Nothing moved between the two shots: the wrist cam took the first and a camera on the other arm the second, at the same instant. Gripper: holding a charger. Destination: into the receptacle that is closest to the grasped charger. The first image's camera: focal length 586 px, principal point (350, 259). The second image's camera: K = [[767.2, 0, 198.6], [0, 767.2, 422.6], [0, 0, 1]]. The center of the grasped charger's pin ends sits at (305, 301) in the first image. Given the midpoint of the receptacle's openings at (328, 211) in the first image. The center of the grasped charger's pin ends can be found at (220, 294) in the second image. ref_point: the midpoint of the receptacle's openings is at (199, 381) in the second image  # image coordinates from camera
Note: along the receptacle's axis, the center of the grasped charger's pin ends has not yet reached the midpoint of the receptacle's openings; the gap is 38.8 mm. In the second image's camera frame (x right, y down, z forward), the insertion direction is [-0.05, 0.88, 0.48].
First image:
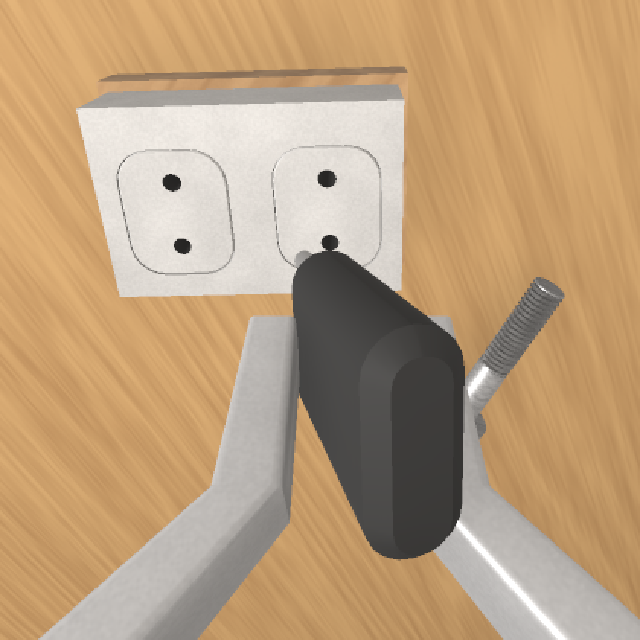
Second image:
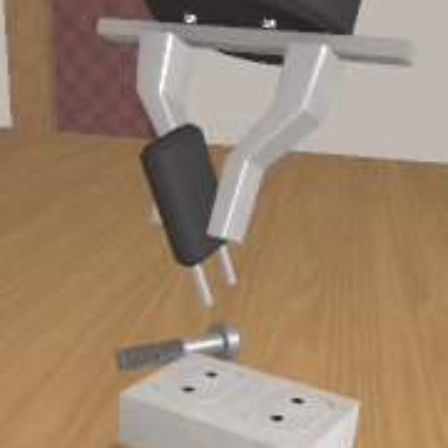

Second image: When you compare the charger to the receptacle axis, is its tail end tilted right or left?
left
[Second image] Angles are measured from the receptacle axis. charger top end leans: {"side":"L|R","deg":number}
{"side":"L","deg":21}
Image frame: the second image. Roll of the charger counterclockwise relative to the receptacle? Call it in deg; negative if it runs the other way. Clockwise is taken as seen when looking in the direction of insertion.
-2
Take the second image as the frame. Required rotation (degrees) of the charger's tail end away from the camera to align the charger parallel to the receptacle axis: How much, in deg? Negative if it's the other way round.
+2
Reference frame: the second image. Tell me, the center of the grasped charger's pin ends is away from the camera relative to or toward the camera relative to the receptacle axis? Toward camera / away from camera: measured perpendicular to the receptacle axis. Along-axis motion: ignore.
away
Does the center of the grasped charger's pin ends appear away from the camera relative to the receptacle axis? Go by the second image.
yes
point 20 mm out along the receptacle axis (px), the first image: (325, 241)
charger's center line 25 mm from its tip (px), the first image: (334, 340)
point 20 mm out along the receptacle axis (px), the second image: (202, 338)
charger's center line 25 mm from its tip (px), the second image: (201, 237)
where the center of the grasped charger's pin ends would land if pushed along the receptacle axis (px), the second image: (214, 379)
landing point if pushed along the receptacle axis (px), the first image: (315, 231)
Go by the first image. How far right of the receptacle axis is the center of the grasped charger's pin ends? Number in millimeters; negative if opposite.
-3
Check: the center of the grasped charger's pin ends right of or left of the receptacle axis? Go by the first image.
left
